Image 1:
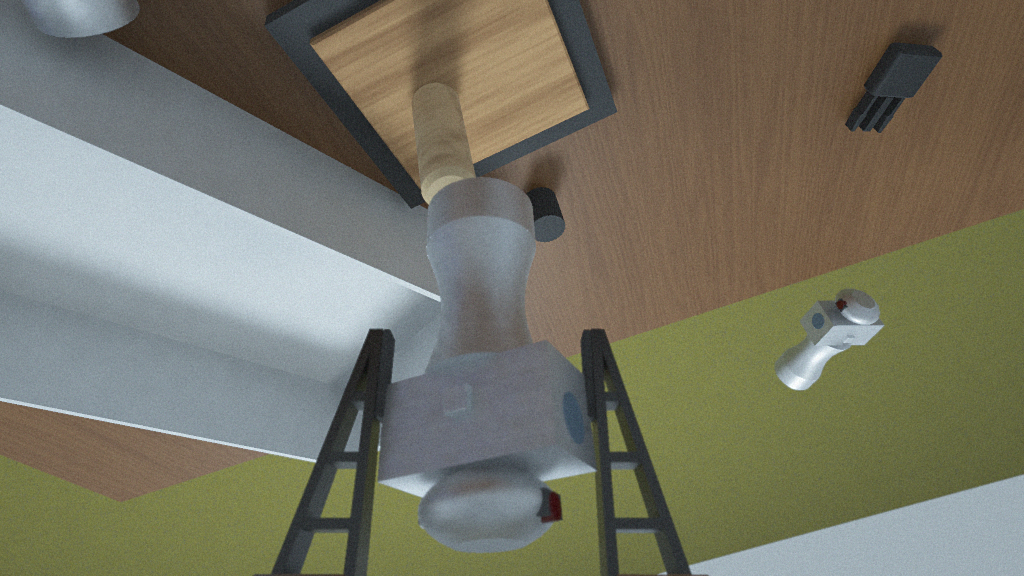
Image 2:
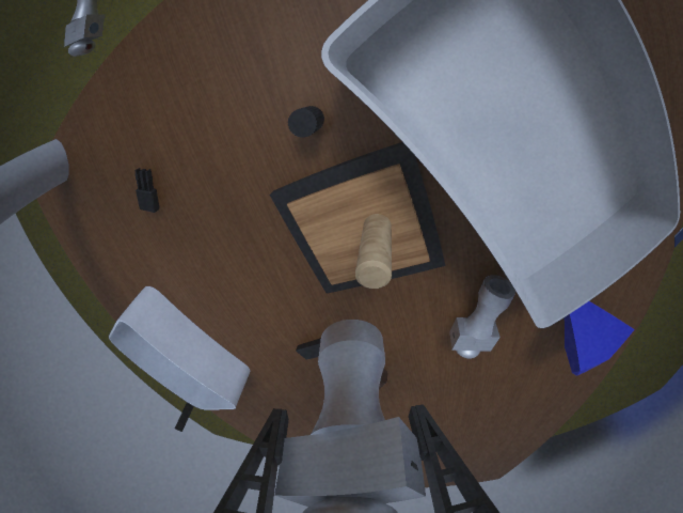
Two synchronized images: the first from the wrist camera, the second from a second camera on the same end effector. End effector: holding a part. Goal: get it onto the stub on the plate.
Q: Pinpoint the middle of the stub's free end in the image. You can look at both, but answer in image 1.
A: [450, 193]
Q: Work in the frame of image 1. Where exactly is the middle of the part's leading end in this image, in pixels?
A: [480, 212]
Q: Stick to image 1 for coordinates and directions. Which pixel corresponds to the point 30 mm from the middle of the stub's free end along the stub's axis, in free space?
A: [461, 264]
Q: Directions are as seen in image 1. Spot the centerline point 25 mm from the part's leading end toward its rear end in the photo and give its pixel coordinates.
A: [482, 295]
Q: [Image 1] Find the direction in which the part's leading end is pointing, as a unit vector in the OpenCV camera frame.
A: [-0.05, -0.84, 0.54]
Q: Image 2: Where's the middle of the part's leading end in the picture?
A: [351, 342]
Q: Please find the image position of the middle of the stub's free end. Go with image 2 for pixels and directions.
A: [372, 277]
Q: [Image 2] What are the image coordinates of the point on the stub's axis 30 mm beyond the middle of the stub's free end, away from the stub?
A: [367, 327]
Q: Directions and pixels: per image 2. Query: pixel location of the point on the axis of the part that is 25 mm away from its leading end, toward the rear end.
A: [351, 389]
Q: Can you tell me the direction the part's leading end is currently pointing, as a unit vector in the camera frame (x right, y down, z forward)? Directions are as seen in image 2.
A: [0.03, -0.46, 0.89]
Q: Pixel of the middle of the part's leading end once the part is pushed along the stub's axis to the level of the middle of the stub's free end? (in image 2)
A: [358, 299]
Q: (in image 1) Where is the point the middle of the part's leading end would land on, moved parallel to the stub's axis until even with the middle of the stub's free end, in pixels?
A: [467, 150]
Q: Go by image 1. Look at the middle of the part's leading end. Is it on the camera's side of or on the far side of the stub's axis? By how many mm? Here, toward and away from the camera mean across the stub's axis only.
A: Camera's side, 14.2 mm
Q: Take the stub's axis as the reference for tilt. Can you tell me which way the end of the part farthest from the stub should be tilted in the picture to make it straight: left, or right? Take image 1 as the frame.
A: Right
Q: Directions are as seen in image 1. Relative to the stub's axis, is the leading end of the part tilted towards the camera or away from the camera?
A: Towards
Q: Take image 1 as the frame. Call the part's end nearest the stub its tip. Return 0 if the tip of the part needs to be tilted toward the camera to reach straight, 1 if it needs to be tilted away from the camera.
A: 1
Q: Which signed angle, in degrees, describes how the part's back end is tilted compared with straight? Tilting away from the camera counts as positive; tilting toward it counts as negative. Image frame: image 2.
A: -8°
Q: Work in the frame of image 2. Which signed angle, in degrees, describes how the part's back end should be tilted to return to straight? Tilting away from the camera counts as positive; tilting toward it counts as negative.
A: +8°
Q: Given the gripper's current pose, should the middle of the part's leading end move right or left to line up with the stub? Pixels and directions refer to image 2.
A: Right
